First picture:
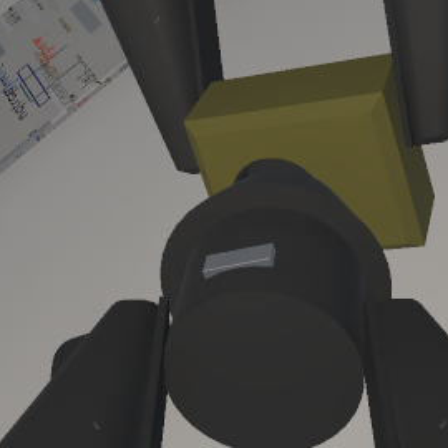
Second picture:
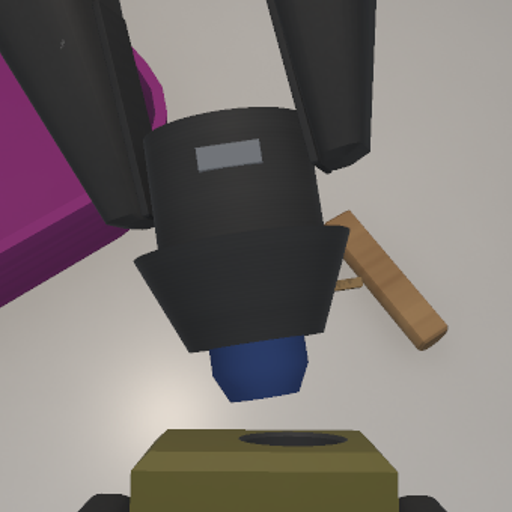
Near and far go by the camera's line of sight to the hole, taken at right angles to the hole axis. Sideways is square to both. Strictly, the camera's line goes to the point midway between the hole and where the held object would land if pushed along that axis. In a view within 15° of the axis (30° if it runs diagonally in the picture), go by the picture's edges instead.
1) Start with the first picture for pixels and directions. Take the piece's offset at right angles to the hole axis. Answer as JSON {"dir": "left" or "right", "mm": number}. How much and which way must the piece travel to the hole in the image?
{"dir": "left", "mm": 0.9}
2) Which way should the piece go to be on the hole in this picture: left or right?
left
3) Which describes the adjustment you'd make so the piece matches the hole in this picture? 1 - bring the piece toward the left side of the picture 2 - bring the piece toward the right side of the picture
1
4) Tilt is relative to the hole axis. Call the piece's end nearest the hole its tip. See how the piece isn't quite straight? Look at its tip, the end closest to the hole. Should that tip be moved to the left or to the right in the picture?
Right
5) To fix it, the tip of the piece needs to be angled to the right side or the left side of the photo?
It needs to be angled to the right side.
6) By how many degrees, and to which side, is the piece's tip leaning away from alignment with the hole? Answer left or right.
8.9 degrees, left
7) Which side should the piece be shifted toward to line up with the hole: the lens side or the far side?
the far side
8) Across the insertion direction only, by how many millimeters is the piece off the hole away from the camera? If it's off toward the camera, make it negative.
-5.1 mm
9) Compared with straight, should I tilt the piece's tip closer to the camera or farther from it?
Closer to the camera.
